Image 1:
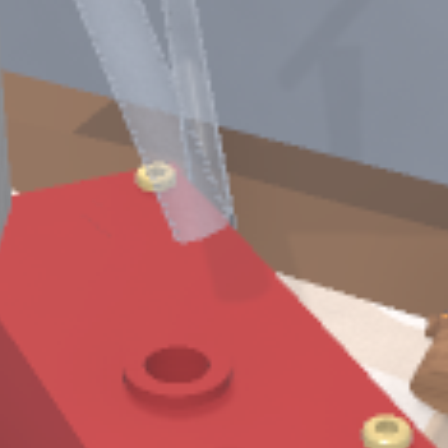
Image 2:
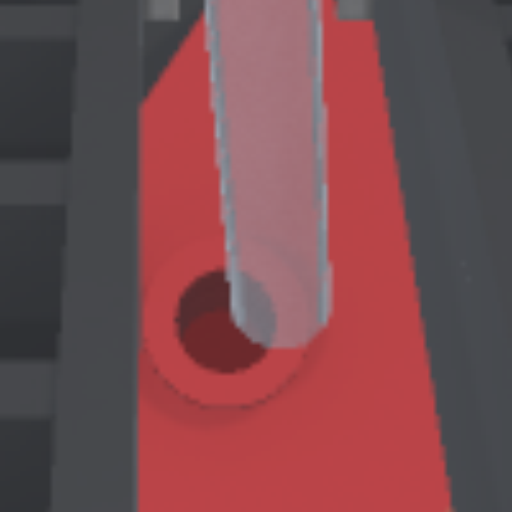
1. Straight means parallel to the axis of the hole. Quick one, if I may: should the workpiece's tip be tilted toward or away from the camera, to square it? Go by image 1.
Away

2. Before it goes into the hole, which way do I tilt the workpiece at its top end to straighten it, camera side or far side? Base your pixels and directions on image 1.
Camera side

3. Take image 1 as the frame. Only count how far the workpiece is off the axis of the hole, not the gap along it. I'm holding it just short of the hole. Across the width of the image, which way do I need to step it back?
To the left.

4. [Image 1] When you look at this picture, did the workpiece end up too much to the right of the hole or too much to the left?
right

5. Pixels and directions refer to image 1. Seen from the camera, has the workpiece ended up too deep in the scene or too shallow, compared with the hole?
Too deep

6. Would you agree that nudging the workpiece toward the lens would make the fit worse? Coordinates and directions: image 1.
No

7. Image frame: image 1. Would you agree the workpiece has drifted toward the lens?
No

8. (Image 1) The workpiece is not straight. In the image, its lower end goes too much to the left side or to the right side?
right
